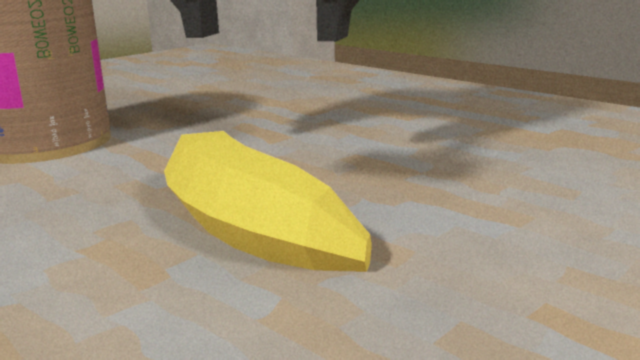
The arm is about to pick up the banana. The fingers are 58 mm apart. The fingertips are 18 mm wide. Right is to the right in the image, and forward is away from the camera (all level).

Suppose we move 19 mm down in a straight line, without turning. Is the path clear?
Yes
